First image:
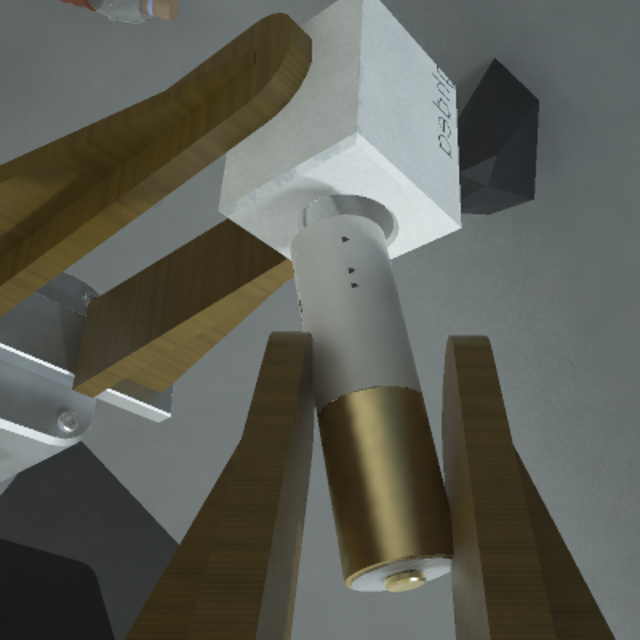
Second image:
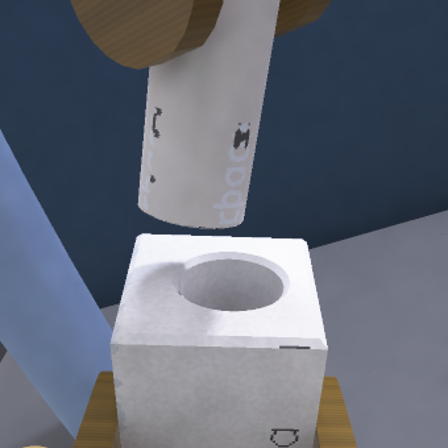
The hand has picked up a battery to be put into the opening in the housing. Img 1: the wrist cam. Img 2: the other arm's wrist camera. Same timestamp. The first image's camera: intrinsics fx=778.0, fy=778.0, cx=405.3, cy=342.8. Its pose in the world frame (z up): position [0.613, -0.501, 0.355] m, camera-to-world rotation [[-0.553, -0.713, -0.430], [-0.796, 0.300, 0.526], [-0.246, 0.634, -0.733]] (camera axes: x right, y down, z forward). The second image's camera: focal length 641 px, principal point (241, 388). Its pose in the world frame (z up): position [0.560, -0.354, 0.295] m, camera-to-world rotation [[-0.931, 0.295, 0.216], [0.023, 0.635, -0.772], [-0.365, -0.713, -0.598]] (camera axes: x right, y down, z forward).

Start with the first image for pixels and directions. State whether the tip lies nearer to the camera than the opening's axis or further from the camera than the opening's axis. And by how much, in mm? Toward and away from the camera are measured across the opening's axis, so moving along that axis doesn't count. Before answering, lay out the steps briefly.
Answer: The first image: tip at (337, 243), opening at (348, 227)
The second image: tip at (190, 213), opening at (231, 279)
Let g be the gap along the axis, d the offset away from the first image's camera, and s the offset to the right in the first image
s ≈ -1.5 mm
In the first image it looks 2.5 mm out along the axis: 0.79 g + 0.62 d = 2.5
In the second image it looks 8.6 mm out along the axis: 0.87 g - 0.33 d + 0.37 s = 8.6
Solving: g = 8.1 mm, d = -6.3 mm
Answer: nearer, 6.3 mm
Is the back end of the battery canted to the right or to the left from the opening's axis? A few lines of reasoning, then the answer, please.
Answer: Tip at (337, 243)
50 mm back along its center line: (404, 575)
If it were straight, that would be at (318, 583)
The difference has a component of 85.4 px to the right
At about 8.42 px/mm, that's 85.4 / 8.42 = 10.1 mm
Its back end leans asin(10.1 / 50) = 12° that way, so its tip points to the left
Answer: right
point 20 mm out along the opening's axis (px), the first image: (343, 333)
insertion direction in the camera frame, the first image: [0.00, -0.87, 0.50]
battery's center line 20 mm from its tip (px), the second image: (211, 48)
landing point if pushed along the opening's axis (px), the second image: (191, 267)
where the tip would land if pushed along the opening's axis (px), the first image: (339, 201)
